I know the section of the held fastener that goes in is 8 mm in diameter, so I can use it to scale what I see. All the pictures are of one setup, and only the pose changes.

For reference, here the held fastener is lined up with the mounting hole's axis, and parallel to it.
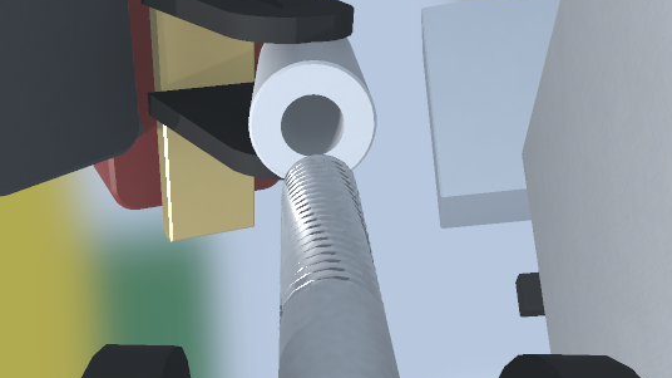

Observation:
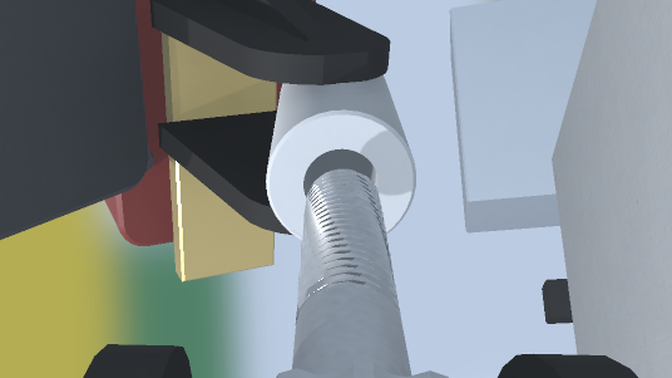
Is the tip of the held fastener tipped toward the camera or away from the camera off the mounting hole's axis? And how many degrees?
away, 3°

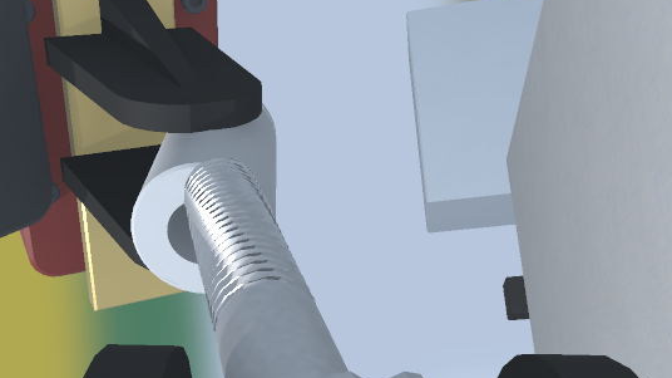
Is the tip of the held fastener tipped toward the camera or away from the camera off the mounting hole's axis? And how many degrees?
away, 3°

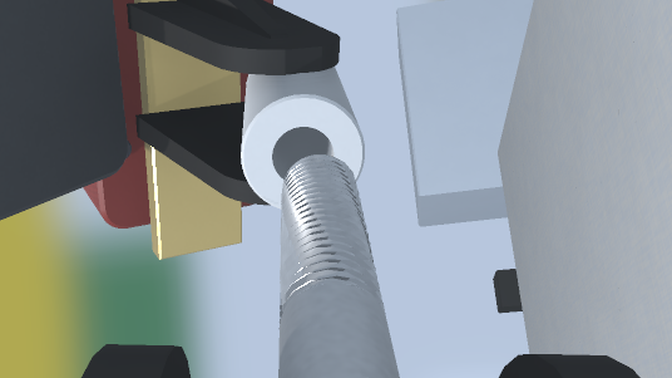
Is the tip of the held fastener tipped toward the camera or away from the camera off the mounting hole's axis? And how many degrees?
0°

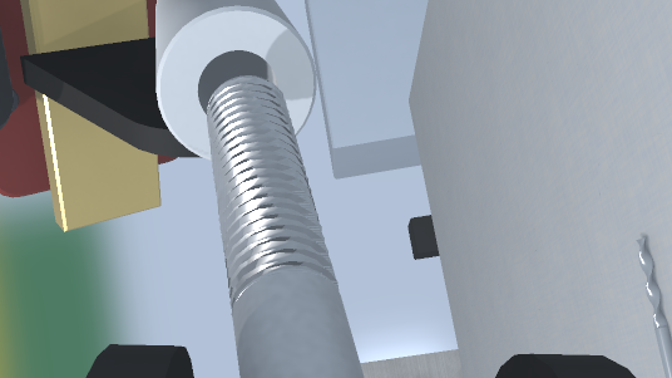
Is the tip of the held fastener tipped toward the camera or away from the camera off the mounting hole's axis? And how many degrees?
toward, 11°

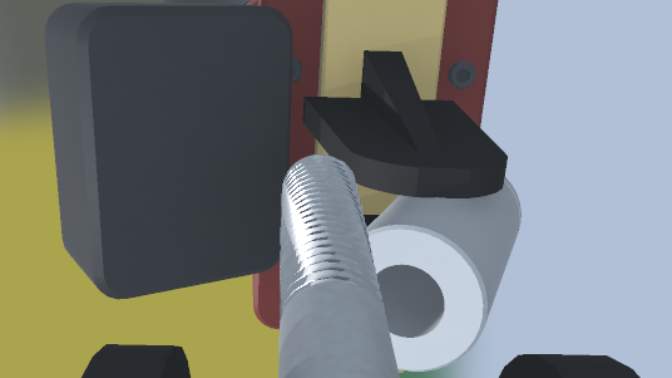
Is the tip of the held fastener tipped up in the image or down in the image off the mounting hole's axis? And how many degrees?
up, 7°

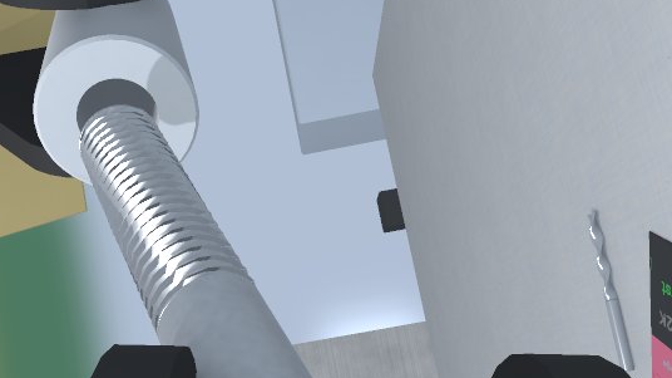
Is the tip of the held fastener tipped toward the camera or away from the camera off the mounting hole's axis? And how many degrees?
toward, 5°

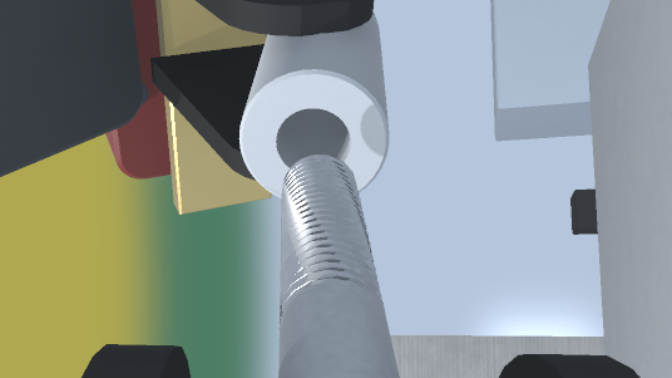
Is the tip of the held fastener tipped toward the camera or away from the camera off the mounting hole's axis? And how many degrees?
away, 8°
